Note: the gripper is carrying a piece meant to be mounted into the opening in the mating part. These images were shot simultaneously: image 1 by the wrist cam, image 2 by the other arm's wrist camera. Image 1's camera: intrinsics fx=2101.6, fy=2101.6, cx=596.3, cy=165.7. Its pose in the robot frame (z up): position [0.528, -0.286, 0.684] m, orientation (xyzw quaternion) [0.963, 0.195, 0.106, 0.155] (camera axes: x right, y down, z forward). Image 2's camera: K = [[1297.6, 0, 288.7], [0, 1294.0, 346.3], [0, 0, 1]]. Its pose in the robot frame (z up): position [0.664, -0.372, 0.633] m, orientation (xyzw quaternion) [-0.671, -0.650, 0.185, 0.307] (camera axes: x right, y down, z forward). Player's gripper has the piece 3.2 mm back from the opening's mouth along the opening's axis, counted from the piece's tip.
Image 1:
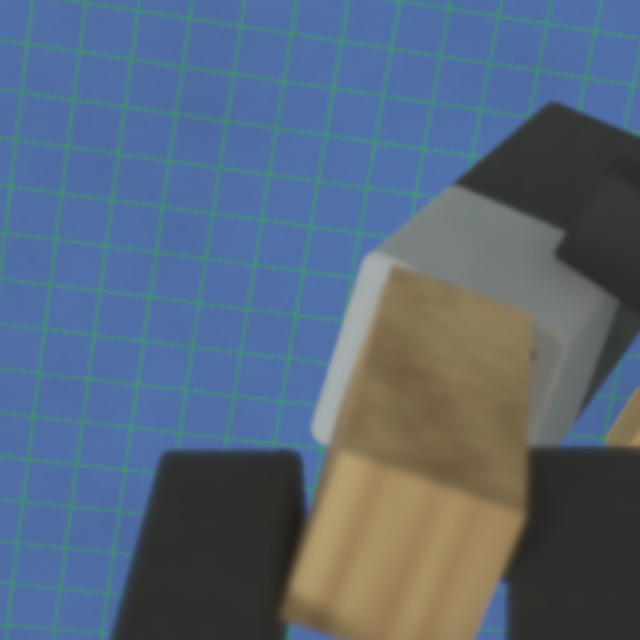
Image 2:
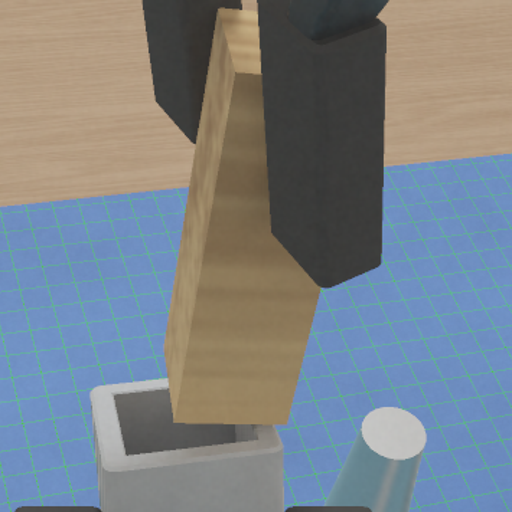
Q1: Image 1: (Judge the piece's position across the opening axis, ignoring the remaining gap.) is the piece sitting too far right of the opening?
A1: yes

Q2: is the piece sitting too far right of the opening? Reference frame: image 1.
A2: yes

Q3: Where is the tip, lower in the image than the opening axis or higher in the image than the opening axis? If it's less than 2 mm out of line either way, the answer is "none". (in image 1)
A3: Higher

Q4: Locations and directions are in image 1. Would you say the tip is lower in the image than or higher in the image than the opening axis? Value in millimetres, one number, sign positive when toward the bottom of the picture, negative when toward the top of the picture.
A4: -4.8

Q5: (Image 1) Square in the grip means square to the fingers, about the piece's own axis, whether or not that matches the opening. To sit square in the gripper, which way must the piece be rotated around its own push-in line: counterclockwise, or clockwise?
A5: It must be rotated counterclockwise, by 21.1 degrees.

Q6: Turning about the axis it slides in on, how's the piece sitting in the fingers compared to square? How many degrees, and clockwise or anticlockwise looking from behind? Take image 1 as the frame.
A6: 21.1 degrees clockwise

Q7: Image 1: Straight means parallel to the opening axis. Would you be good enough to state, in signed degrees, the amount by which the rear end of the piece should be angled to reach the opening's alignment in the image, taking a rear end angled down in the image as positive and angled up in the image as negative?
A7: +2.8°

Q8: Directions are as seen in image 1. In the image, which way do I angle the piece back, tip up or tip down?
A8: Tip up

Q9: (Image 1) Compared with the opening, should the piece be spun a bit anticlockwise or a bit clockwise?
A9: anticlockwise

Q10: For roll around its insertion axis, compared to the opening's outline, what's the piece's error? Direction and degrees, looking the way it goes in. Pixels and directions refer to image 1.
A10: Clockwise 1.7°

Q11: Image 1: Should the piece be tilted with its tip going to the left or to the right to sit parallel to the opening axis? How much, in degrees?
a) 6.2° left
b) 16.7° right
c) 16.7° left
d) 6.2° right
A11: b

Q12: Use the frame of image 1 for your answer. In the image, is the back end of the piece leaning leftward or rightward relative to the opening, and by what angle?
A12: Rightward, 16.7°
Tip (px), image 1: (437, 354)
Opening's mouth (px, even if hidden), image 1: (435, 390)
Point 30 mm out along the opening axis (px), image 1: (301, 536)
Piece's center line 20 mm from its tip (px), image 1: (422, 438)
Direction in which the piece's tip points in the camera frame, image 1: [-0.02, -0.24, 0.97]
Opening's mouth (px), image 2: (182, 415)
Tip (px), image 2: (223, 385)
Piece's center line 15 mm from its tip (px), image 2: (244, 283)
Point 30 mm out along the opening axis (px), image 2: (169, 169)
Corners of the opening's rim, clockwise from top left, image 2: (113, 393), (233, 379), (257, 439), (126, 454)
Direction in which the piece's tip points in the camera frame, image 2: [-0.18, 0.76, 0.62]
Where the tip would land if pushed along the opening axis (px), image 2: (224, 409)
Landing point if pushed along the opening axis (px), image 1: (449, 341)

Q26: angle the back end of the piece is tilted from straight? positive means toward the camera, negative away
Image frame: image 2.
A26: +13.8°
